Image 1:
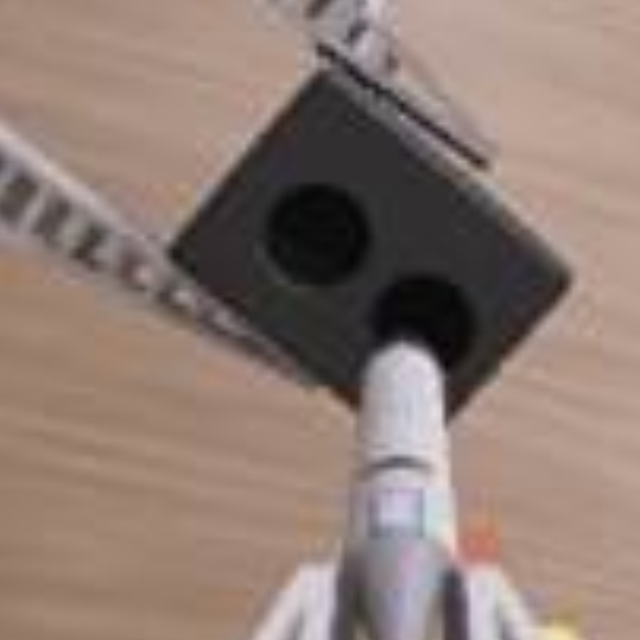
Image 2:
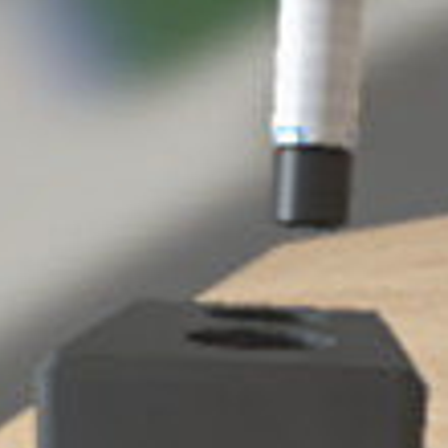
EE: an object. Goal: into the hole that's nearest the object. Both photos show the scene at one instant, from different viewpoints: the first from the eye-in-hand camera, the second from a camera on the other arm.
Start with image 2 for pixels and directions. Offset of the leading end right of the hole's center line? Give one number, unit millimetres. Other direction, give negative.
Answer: 5.2

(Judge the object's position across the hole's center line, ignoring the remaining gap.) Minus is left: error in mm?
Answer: 5.2 mm
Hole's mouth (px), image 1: (422, 326)
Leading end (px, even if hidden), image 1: (401, 366)
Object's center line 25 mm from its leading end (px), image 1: (401, 407)
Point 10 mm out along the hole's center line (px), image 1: (424, 337)
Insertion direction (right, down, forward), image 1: [-0.02, -0.35, 0.94]
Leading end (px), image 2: (309, 227)
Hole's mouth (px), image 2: (267, 314)
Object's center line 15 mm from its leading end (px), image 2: (316, 117)
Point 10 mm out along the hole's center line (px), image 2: (269, 240)
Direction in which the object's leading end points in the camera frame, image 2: [-0.06, 0.96, 0.27]
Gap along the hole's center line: 12.0 mm
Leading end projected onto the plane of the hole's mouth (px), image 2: (305, 316)
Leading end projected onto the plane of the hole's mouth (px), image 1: (400, 350)

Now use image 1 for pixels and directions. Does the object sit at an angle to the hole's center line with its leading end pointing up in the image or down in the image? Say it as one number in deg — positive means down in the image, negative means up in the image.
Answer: -1

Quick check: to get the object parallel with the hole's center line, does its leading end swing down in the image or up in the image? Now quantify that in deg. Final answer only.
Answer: 1 degree down
